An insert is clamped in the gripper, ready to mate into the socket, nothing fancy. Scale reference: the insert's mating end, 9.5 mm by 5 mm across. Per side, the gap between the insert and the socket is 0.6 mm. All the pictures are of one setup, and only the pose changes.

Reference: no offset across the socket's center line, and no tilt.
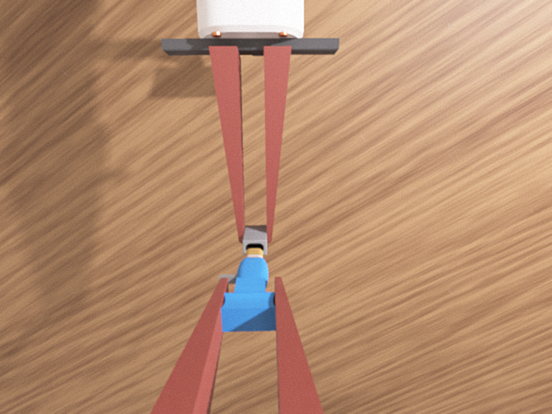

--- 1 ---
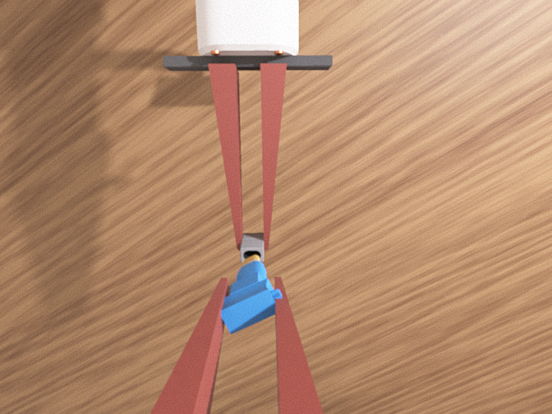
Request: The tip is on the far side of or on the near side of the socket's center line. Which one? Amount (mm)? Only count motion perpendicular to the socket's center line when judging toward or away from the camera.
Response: 3 mm to the near side

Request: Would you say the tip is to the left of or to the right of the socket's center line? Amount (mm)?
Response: 0 mm

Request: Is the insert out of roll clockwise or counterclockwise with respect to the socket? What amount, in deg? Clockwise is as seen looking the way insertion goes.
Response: 24 degrees counterclockwise

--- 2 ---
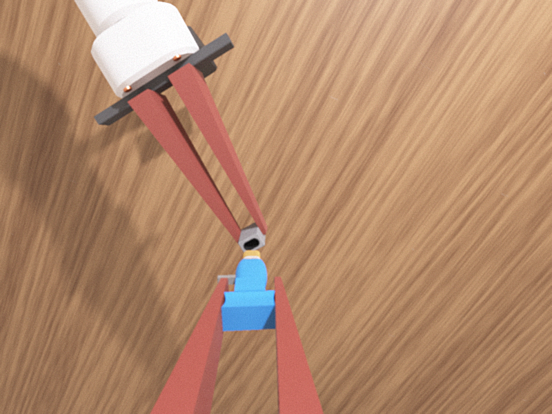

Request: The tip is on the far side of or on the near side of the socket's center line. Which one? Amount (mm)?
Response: 2 mm to the near side

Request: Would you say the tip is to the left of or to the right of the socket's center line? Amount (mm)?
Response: 1 mm right

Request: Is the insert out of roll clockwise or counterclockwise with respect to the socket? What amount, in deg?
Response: 29 degrees clockwise

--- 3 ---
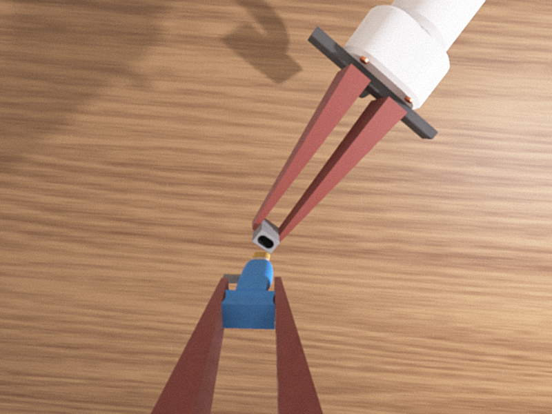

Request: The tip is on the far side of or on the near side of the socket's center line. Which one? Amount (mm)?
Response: 3 mm to the far side

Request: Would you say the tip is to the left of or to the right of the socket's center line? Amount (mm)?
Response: 2 mm left

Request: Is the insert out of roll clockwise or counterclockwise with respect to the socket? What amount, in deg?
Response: 37 degrees counterclockwise

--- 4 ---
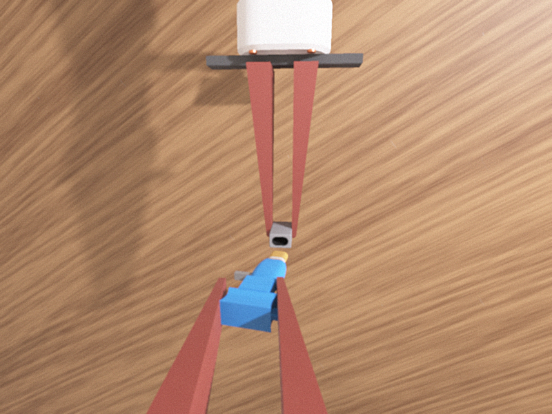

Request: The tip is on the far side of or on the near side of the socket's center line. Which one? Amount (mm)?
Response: 4 mm to the near side

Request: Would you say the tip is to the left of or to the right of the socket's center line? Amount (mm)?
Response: 1 mm right

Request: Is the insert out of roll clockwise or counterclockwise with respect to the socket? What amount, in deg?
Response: 0 degrees

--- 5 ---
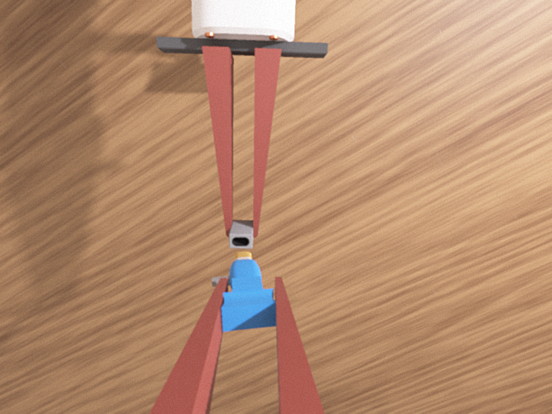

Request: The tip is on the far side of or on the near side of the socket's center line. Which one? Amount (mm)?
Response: 1 mm to the far side

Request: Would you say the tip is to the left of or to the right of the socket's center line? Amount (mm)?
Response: 2 mm right

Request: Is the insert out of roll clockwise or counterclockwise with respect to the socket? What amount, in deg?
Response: 2 degrees counterclockwise

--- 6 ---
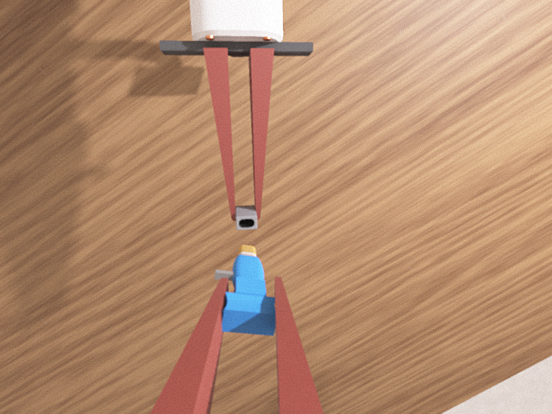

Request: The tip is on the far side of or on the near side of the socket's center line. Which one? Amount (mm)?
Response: 1 mm to the far side

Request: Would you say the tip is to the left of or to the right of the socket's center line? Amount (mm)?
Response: 2 mm left

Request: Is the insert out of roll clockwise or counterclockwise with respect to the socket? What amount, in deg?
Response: 11 degrees clockwise
